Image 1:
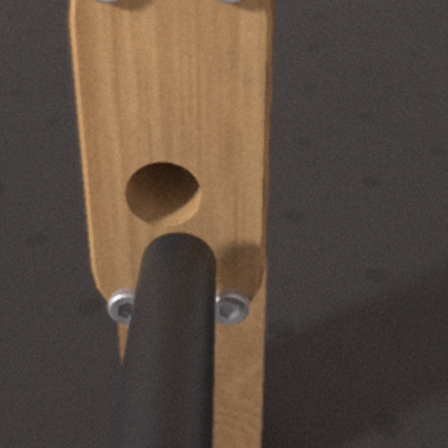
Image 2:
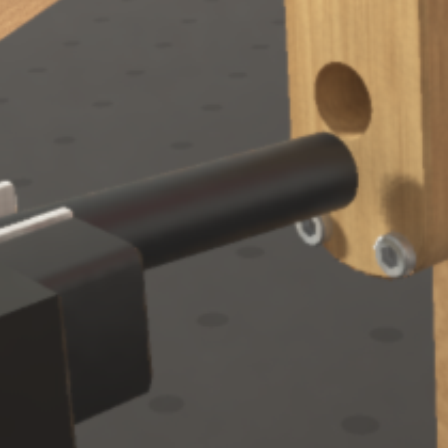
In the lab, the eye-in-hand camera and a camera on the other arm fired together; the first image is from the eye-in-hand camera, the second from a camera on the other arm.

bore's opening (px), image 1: (163,195)
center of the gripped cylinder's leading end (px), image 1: (178,264)
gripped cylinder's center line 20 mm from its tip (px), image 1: (168,367)
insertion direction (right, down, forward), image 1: [0.00, -0.40, 0.92]
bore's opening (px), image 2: (342,100)
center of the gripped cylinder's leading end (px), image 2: (329,170)
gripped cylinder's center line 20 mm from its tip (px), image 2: (217,202)
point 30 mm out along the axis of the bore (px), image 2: (174,153)
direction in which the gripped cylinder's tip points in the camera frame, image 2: [0.83, -0.13, 0.55]
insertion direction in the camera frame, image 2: [0.82, -0.17, 0.54]
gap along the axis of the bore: 5.2 mm
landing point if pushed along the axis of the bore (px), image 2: (356,161)
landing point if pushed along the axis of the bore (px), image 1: (180,242)

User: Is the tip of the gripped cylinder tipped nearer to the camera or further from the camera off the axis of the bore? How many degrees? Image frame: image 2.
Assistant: 1 degree further

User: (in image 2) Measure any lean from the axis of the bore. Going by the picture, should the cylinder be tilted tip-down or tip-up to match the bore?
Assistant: tip-up

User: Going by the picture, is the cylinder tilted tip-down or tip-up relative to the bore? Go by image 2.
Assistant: tip-down
